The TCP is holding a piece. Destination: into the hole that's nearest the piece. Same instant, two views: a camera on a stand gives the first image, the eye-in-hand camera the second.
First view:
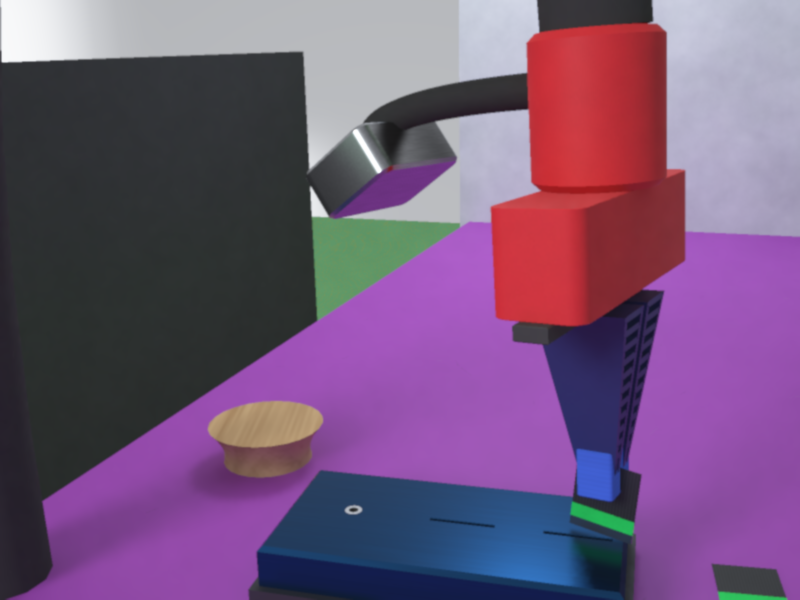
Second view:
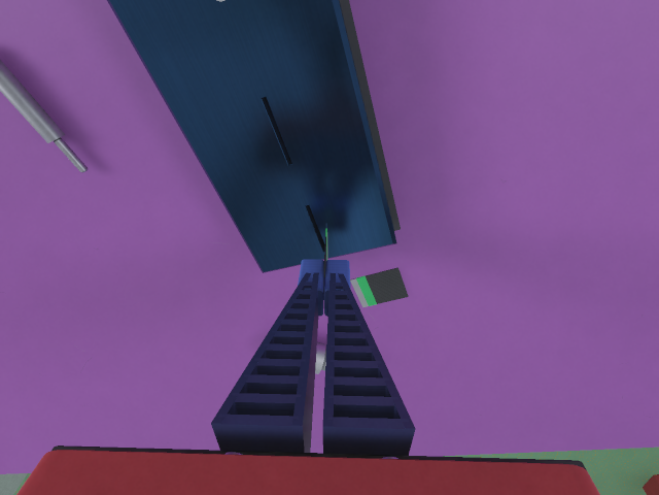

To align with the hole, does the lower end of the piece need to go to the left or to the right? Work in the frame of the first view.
Left
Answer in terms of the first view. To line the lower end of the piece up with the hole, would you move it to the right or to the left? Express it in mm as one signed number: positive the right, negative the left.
-9.0
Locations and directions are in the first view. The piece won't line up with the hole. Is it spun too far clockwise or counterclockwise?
It's spun 18° too far clockwise.
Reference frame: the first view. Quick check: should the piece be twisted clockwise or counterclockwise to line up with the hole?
counterclockwise
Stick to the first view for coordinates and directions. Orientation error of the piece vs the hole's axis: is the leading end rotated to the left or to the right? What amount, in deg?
5 degrees left
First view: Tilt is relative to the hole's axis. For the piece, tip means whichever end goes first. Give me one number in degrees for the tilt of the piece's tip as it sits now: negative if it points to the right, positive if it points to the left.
+5°
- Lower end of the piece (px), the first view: [600, 533]
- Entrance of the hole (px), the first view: [577, 536]
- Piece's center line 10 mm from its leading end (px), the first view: [602, 511]
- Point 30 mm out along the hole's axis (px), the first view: [579, 470]
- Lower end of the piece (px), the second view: [326, 244]
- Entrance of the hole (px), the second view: [316, 229]
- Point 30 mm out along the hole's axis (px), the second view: [311, 270]
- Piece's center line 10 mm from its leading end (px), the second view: [326, 258]
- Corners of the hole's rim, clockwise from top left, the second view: [305, 206], [308, 205], [327, 251], [323, 252]
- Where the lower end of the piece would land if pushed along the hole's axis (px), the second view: [327, 243]
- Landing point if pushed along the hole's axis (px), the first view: [599, 535]
